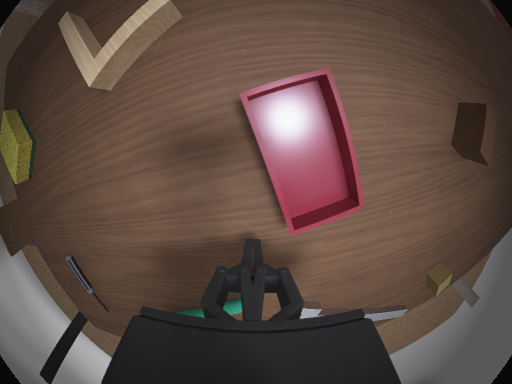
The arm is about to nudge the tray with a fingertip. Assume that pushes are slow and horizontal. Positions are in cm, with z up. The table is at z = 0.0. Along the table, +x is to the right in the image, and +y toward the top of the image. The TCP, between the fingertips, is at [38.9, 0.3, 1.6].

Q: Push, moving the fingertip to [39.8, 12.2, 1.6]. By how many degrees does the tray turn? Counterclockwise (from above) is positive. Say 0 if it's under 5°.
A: -16
